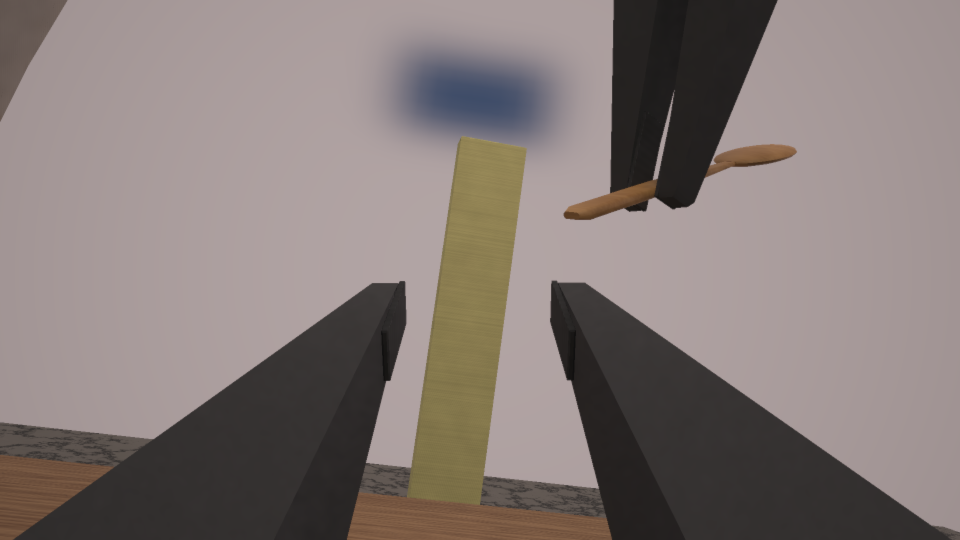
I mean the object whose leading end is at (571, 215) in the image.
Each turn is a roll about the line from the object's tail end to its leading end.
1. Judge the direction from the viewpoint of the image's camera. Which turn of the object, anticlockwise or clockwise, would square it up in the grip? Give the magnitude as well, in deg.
anticlockwise, 8°

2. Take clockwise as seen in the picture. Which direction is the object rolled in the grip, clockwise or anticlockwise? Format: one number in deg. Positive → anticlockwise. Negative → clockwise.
-8

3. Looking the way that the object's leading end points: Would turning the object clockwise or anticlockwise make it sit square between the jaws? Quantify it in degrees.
clockwise, 8°

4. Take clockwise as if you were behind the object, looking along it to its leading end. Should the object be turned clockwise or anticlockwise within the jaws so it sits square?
clockwise
